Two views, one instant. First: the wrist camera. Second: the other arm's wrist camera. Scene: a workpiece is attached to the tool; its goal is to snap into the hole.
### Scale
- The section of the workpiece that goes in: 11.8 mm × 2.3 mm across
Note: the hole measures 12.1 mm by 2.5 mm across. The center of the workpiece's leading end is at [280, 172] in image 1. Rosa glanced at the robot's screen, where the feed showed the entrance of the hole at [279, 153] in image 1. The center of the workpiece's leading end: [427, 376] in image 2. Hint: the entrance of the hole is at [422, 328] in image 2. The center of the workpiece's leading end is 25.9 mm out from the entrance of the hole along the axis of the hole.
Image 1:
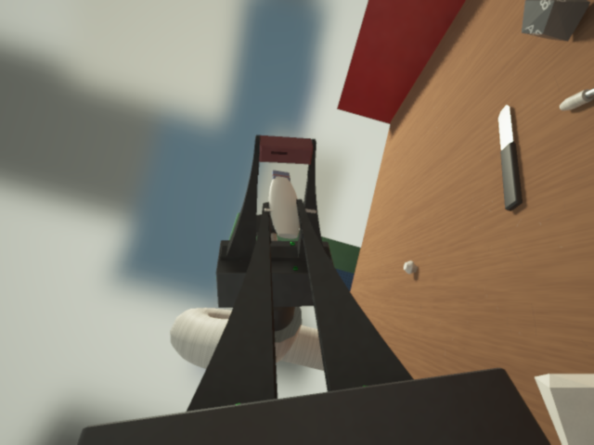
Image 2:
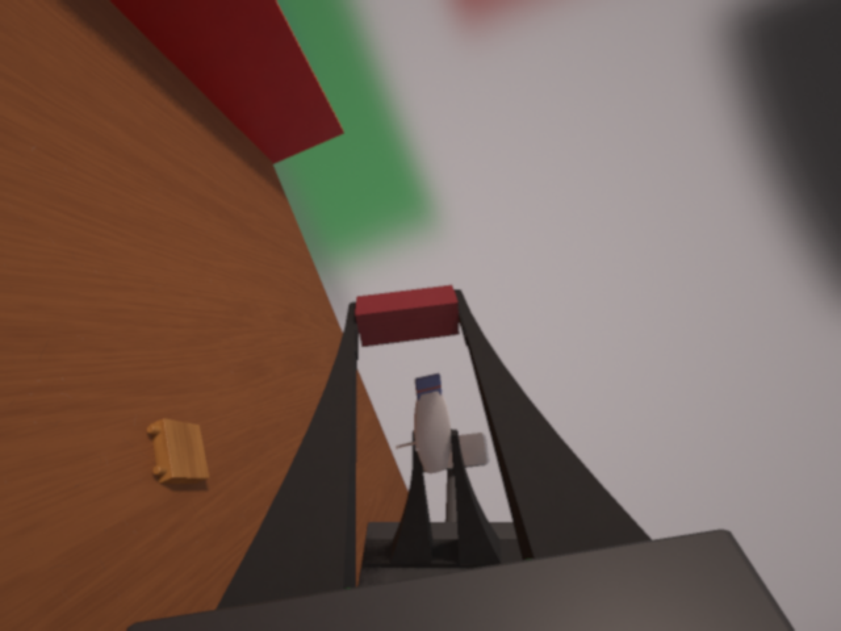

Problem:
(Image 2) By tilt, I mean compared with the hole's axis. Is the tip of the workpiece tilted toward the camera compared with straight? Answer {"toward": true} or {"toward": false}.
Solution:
{"toward": true}
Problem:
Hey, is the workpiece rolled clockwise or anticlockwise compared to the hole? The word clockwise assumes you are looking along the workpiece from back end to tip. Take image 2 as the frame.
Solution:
Clockwise
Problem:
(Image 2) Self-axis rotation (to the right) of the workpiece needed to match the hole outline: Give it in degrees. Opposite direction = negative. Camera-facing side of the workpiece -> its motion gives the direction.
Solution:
-7
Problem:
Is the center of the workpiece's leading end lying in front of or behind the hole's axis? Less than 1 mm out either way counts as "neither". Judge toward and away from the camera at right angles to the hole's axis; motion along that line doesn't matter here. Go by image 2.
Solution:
neither
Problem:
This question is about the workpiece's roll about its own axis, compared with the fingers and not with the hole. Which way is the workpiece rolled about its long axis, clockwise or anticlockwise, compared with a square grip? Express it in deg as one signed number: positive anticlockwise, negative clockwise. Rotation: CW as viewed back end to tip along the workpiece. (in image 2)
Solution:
-16
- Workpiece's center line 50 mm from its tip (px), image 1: [285, 215]
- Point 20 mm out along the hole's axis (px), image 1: [280, 167]
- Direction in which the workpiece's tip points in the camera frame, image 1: [-0.12, -0.60, 0.79]
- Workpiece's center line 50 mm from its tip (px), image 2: [434, 448]
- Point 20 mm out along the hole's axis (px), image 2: [426, 366]
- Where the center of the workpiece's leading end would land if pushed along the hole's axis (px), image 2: [422, 328]
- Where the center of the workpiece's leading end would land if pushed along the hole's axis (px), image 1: [279, 153]
